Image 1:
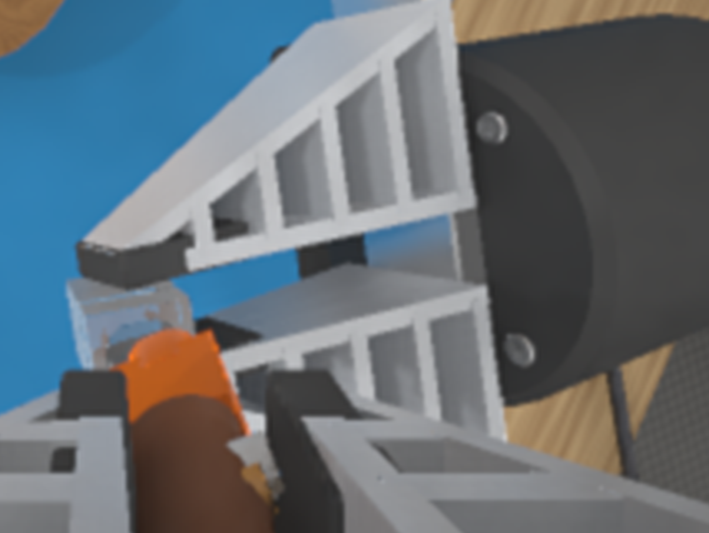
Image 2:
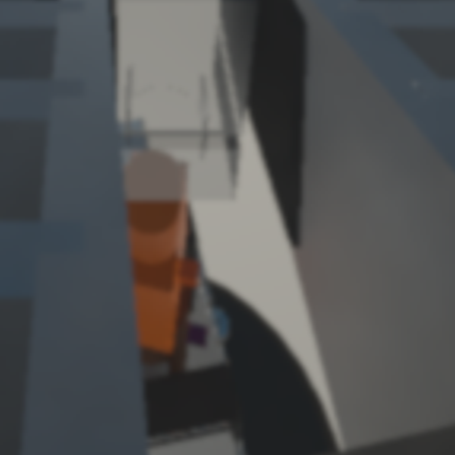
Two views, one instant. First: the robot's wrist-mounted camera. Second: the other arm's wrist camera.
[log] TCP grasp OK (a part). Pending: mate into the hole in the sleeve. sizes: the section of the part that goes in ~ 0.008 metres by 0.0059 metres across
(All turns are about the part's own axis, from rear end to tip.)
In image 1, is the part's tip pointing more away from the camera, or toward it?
away

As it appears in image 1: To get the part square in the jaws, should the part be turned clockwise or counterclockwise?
clockwise
